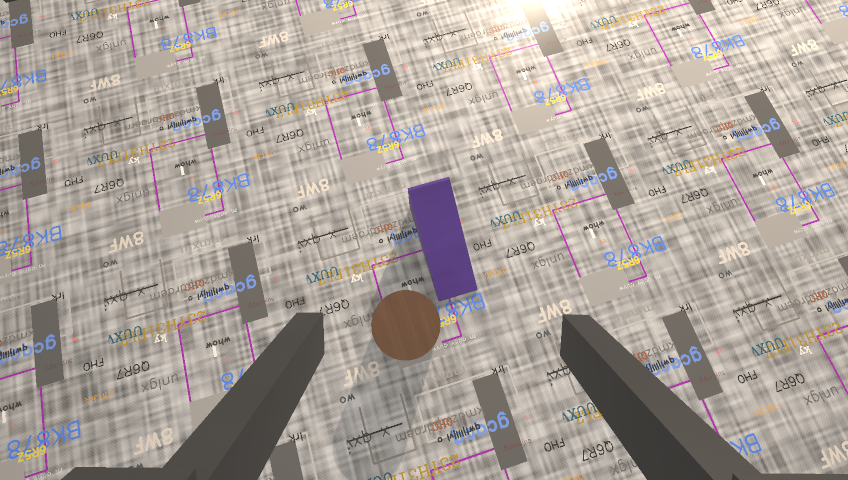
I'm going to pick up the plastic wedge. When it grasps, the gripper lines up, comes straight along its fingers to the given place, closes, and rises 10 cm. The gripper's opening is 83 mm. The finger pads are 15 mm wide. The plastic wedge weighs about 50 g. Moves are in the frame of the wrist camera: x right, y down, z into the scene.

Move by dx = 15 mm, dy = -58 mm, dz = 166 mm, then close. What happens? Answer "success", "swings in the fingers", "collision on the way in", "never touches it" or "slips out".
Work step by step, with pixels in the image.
Open fingertips: (397, 205) and (508, 206)
Their height above the table: 22 mm
Way in: clear.
The fingers overlap it by 15 mm from their tips.
Width at the pads: 32 mm
Once gripped, the pads press on it about 5° from head-on.
Weight: about 50 g
Center of mass: (438, 229)
The pads can hold that.
Answer: success

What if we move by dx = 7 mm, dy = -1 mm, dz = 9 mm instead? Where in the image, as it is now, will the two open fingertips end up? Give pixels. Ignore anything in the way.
(349, 325) and (572, 327)

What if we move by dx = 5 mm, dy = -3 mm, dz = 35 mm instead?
(354, 306) and (544, 308)
